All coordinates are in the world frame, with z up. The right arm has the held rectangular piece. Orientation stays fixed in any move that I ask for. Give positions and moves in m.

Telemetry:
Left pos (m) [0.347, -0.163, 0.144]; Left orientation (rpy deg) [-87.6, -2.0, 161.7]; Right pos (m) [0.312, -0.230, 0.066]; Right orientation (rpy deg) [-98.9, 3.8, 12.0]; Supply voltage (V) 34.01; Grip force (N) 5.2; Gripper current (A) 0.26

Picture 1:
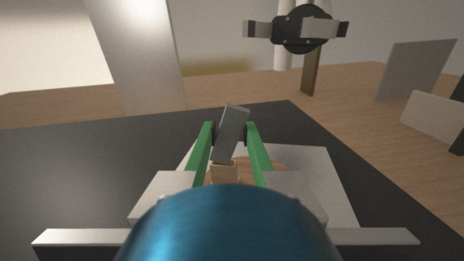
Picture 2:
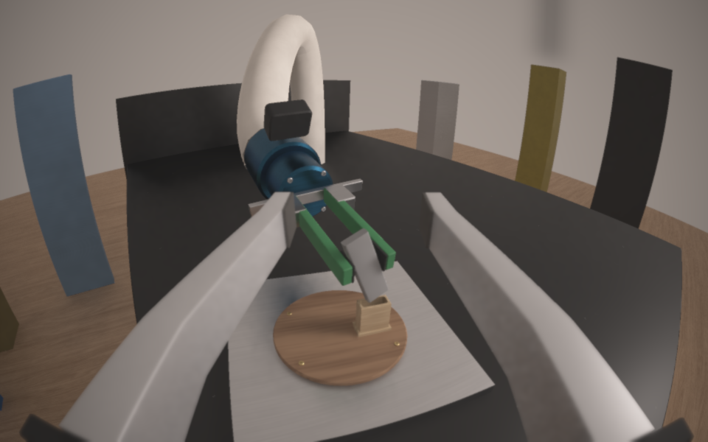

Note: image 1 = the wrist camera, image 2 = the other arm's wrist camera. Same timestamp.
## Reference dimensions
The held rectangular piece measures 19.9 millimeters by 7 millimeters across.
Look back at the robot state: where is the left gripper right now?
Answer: [0.347, -0.163, 0.144]
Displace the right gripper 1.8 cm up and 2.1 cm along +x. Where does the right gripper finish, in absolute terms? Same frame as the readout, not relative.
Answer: [0.333, -0.230, 0.084]
